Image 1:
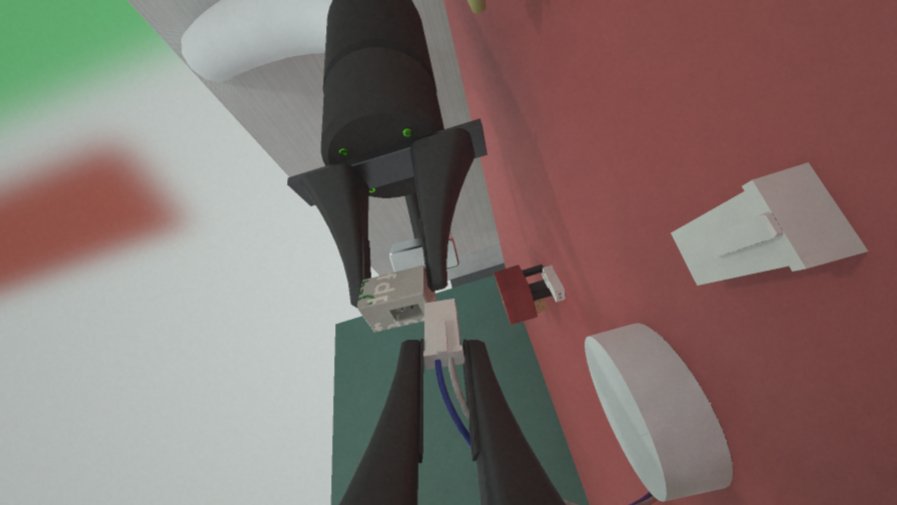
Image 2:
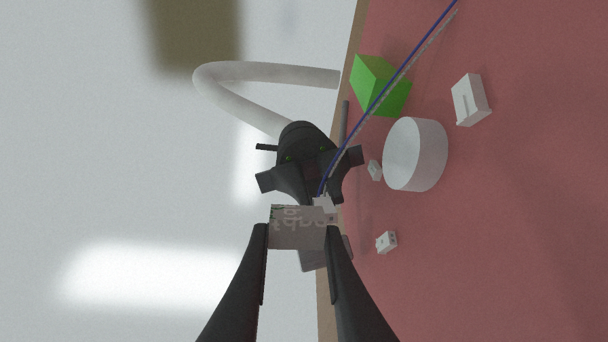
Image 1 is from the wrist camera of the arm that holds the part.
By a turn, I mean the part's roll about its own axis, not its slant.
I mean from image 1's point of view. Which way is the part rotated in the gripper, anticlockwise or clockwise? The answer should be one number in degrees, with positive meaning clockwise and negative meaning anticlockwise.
-13
